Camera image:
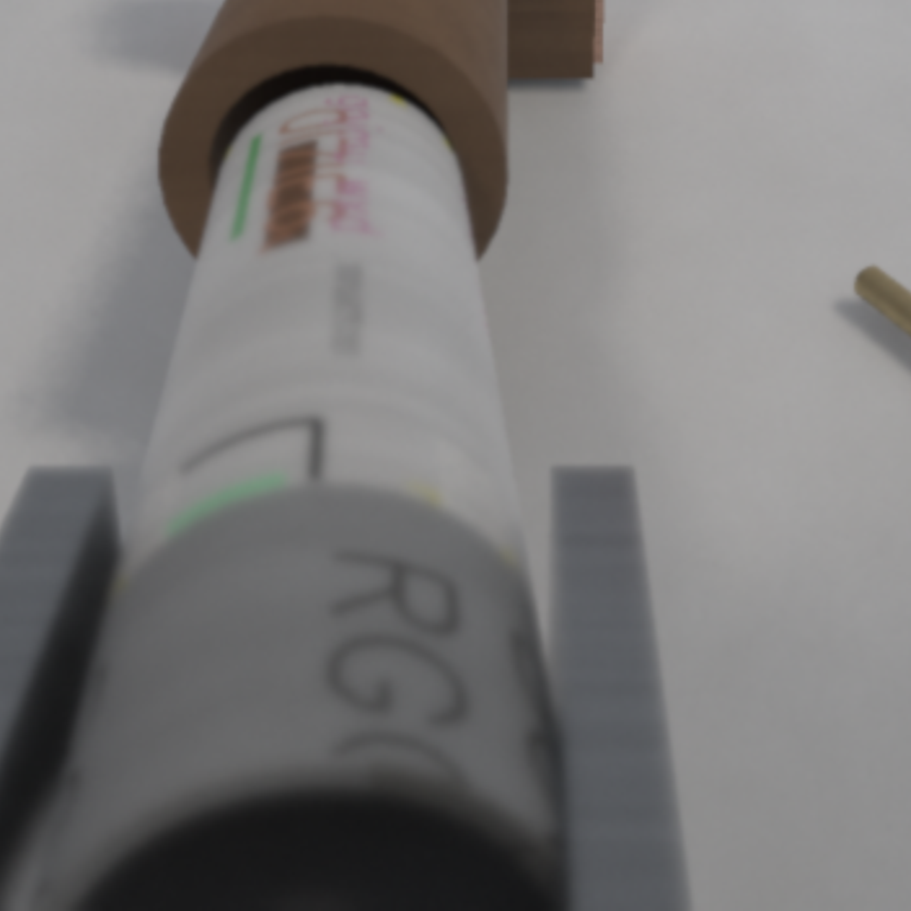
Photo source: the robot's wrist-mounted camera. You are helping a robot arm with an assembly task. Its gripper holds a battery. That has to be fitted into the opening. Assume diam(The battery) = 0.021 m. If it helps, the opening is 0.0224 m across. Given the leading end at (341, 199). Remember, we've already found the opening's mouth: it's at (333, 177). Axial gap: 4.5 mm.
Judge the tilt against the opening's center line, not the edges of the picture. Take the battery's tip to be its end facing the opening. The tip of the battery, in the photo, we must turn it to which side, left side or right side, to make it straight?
right
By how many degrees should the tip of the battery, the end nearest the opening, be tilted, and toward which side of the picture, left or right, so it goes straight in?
4° to the right
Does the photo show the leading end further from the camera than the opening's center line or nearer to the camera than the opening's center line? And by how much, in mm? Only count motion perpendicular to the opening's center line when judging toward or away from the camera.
nearer, 1 mm
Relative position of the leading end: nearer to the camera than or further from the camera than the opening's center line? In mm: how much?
nearer, 1 mm
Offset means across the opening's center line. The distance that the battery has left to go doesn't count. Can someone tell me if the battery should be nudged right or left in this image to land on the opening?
It should be nudged left.
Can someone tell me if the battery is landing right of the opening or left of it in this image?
It's landing right of it.
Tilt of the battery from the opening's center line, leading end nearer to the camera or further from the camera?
further
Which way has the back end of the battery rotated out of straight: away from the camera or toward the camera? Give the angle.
Toward the camera, 7°
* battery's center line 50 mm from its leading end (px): (324, 610)
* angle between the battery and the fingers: 8 deg
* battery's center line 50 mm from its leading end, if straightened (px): (232, 698)
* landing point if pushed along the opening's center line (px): (346, 173)
